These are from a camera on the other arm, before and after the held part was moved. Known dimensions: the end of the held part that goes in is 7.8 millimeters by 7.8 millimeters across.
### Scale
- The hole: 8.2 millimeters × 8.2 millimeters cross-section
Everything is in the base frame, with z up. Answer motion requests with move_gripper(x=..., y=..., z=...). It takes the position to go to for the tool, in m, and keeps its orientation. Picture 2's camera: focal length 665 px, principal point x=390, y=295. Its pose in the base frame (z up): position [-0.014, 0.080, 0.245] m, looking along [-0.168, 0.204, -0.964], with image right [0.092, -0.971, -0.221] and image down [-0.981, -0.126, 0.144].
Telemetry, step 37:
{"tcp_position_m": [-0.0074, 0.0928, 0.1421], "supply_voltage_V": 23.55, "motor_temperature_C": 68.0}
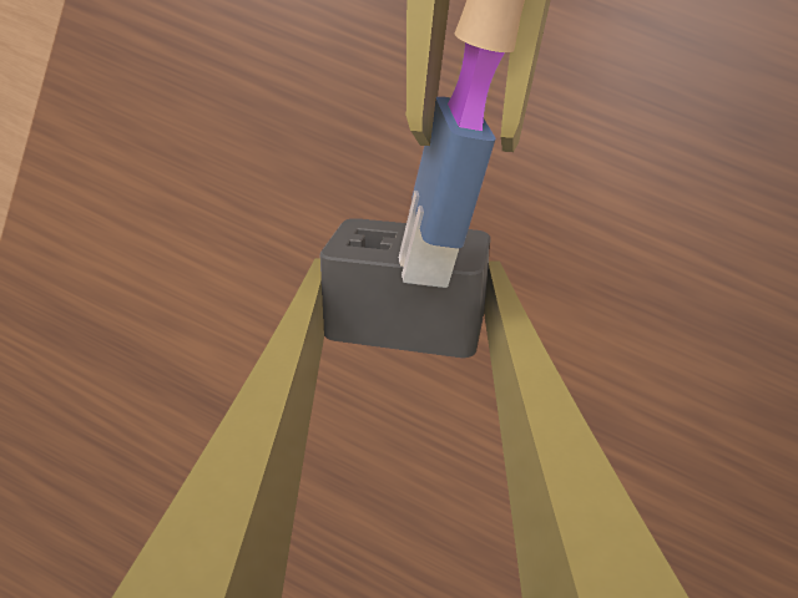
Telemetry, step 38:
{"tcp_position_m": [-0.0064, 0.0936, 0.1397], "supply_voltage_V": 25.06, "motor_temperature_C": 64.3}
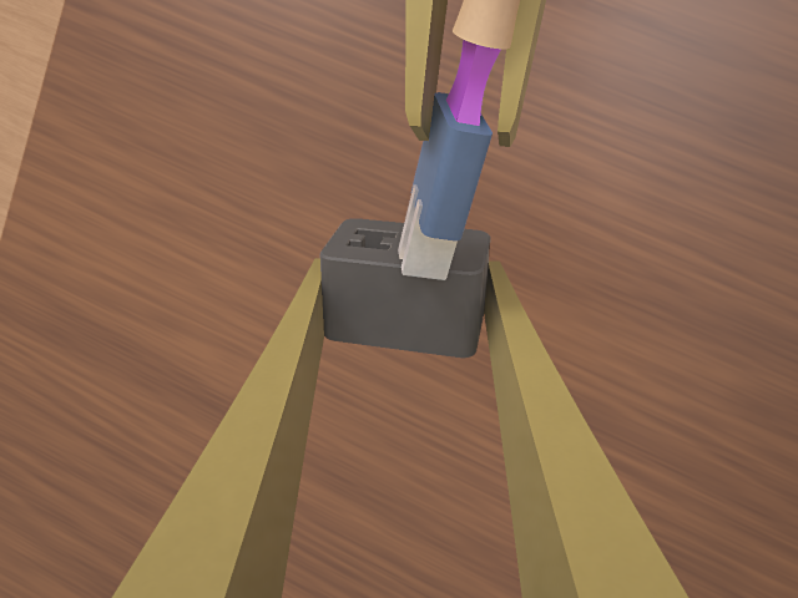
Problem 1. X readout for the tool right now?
-0.0064 m
